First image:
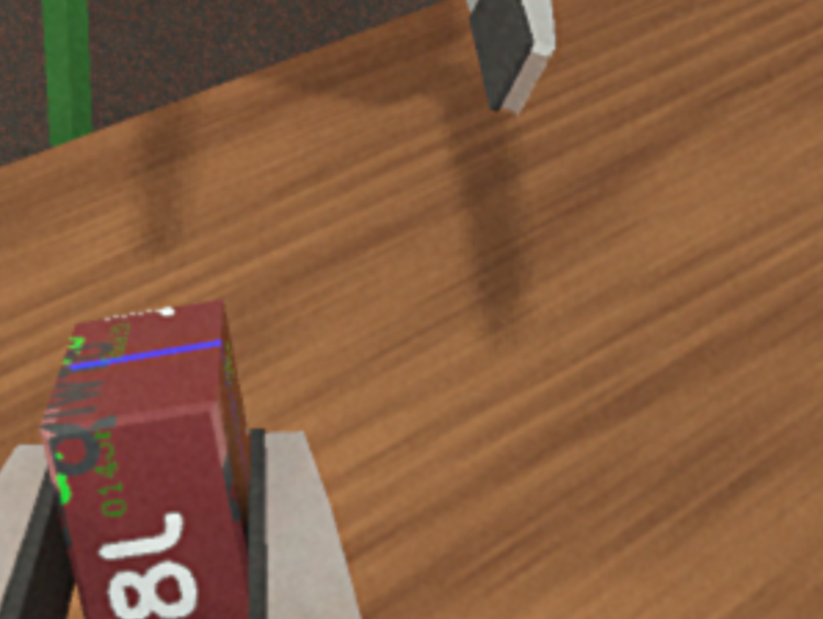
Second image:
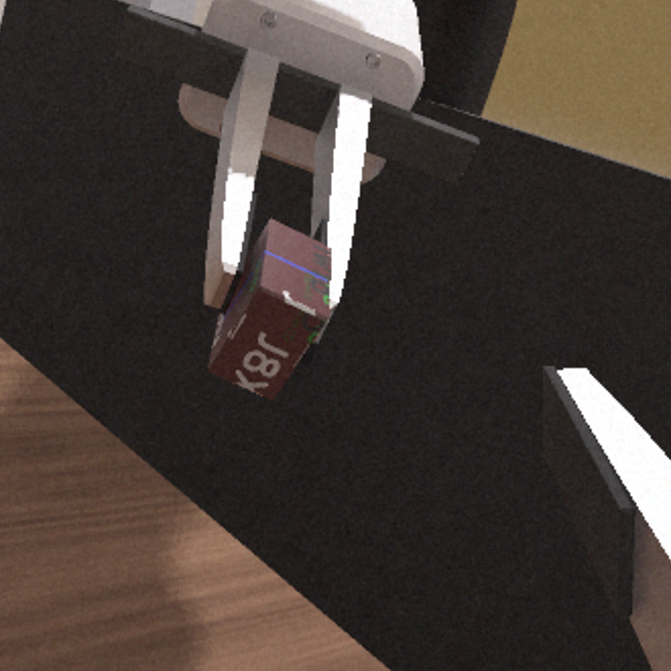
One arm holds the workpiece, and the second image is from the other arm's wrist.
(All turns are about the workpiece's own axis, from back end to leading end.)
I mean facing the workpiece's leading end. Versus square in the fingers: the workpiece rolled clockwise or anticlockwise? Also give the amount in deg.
Clockwise, 7°

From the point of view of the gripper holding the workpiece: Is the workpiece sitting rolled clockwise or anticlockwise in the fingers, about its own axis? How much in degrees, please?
Anticlockwise, 7°

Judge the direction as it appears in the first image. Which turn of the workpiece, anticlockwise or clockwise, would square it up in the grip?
Clockwise

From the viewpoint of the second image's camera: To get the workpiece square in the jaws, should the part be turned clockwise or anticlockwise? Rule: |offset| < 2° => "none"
Anticlockwise
